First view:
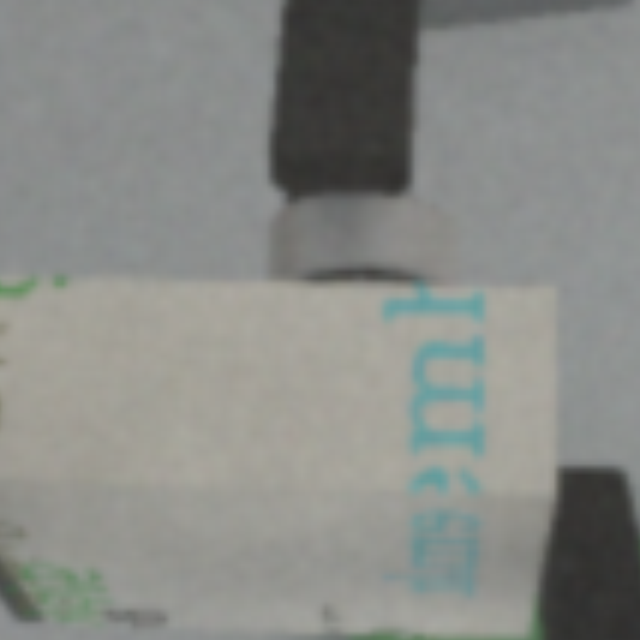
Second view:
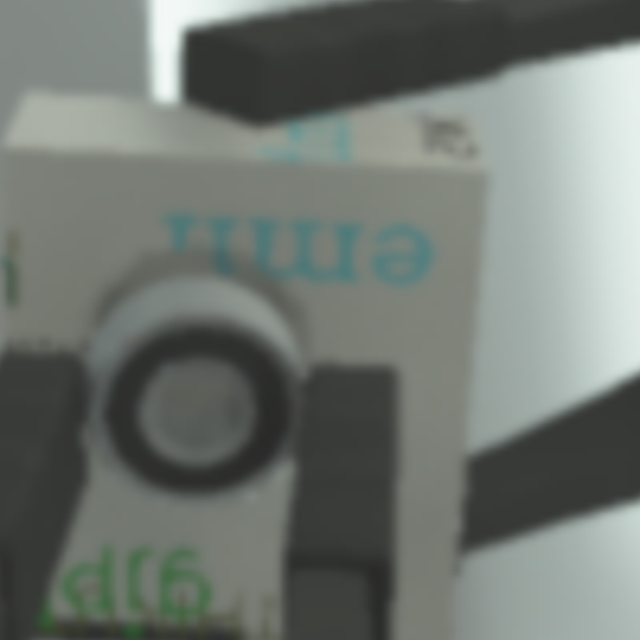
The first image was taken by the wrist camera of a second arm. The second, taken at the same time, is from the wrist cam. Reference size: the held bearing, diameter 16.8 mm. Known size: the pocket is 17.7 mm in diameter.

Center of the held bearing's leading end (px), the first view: [363, 297]
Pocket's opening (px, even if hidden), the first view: [335, 400]
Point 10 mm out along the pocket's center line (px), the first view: [340, 293]
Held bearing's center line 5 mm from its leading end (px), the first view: [364, 243]
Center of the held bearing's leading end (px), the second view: [192, 376]
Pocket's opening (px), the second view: [196, 351]
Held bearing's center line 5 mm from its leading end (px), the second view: [196, 404]
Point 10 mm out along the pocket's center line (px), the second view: [191, 401]
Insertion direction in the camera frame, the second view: [-0.05, -0.29, 0.96]
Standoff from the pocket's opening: 9.6 mm
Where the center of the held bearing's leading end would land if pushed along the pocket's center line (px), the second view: [197, 330]
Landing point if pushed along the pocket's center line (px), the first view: [358, 401]
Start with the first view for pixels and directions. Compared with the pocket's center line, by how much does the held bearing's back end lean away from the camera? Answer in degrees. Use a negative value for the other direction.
-6
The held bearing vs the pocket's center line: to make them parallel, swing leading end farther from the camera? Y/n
No
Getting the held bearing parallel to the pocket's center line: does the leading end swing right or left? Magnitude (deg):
1° left
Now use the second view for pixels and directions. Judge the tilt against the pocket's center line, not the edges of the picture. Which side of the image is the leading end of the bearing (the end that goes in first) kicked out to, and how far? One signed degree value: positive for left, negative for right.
6°
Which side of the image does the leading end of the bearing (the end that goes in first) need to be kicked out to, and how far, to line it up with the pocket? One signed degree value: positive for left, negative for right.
-6°
